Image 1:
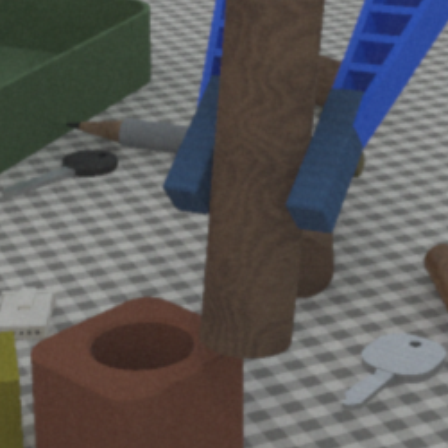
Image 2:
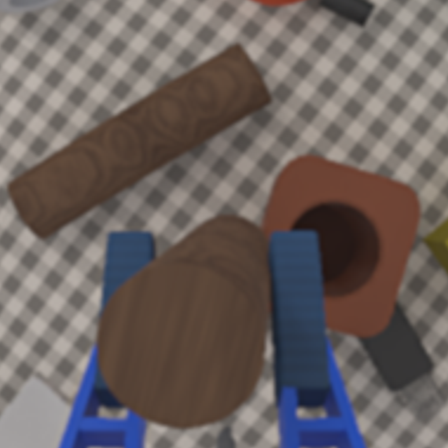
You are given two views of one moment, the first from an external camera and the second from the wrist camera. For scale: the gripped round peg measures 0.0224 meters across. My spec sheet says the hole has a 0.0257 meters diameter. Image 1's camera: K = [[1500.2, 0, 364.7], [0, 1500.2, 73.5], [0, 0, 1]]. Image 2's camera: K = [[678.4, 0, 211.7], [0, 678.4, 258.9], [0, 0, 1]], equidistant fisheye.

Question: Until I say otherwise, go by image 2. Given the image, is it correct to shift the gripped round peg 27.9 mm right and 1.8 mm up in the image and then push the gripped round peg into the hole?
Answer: Not yet. Swing the gripped round peg's rear end 2.9° right and 4.9° up in the image, pivoting on its tip. Then make that move, and guide it straight in.

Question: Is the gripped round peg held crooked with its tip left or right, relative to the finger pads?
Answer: right
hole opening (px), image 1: [142, 342]
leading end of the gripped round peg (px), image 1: [245, 338]
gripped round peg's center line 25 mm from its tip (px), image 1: [254, 241]
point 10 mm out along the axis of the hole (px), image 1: [141, 306]
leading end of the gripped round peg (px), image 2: [228, 257]
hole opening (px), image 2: [333, 250]
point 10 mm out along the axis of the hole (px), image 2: [339, 251]
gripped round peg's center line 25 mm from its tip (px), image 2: [219, 273]
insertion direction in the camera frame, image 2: [0.05, -0.05, 1.00]
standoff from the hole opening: 6.8 mm
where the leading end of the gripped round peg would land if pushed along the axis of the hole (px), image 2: [228, 256]
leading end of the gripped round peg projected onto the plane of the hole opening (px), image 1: [245, 363]

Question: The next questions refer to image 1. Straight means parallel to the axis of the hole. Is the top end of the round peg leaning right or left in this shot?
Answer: Right.

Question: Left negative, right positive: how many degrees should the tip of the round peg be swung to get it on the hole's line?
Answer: 4.9°
